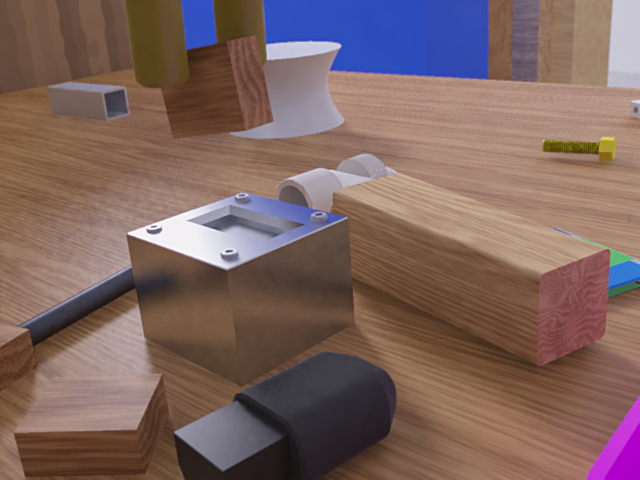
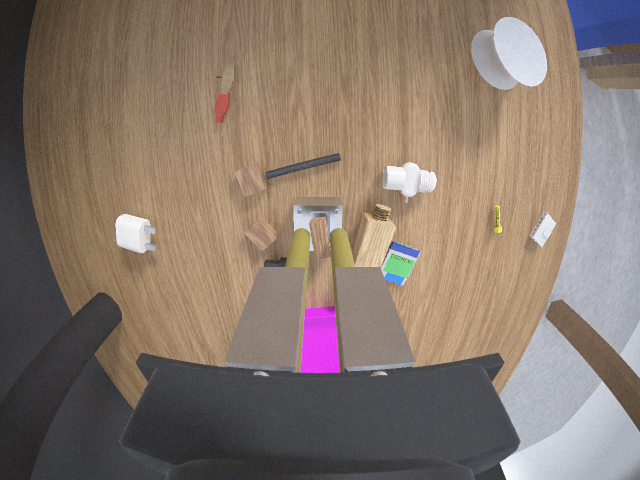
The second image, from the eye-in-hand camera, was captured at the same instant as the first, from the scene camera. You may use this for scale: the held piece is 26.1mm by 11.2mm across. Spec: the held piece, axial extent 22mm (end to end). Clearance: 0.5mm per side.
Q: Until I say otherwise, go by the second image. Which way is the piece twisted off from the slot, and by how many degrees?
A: Counterclockwise, 9°
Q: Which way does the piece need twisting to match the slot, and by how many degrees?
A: Clockwise, 9°
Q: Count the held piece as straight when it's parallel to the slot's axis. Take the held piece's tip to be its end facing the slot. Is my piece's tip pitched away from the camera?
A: Yes.
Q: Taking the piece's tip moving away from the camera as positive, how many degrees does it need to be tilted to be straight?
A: -9°
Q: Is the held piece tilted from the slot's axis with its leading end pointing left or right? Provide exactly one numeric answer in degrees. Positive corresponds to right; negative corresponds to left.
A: 1
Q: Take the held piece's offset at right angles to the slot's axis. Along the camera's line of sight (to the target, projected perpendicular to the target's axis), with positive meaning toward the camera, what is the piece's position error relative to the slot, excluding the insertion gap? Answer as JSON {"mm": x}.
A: {"mm": 4.2}
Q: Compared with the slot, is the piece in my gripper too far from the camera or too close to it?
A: It's too close to the camera.
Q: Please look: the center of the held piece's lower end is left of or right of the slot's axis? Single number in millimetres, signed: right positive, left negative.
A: -0.1
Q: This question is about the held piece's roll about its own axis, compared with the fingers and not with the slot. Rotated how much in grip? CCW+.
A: +9°
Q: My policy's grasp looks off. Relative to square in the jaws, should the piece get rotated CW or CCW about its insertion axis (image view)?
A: CW
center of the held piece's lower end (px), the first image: (222, 130)
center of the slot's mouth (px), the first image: (243, 222)
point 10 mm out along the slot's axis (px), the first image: (239, 187)
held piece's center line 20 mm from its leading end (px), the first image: (205, 53)
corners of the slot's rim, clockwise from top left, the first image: (194, 219), (228, 207), (294, 225), (260, 239)
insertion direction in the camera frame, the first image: [0.08, 0.93, 0.37]
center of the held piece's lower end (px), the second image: (320, 234)
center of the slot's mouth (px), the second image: (320, 228)
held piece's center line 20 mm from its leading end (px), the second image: (320, 240)
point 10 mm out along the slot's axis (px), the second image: (320, 232)
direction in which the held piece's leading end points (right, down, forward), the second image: [0.01, -0.22, 0.97]
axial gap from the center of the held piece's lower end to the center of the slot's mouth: 24.8 mm
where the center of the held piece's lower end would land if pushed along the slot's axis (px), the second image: (320, 224)
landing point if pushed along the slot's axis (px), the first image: (233, 219)
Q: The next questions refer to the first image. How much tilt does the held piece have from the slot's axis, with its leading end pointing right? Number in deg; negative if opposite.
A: 6
